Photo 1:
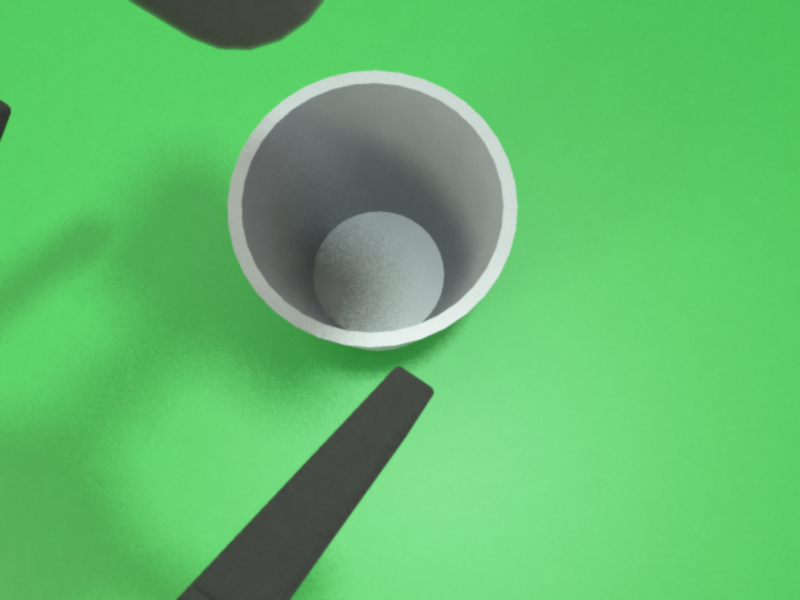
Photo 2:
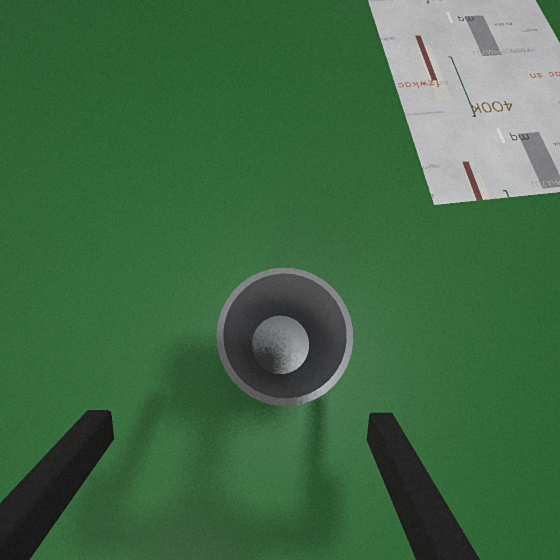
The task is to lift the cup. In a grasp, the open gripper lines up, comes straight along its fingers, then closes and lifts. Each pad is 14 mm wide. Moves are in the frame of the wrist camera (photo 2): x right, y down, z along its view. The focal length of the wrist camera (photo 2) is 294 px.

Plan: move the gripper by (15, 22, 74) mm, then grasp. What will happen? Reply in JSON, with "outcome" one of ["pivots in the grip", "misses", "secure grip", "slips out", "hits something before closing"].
{"outcome": "misses"}
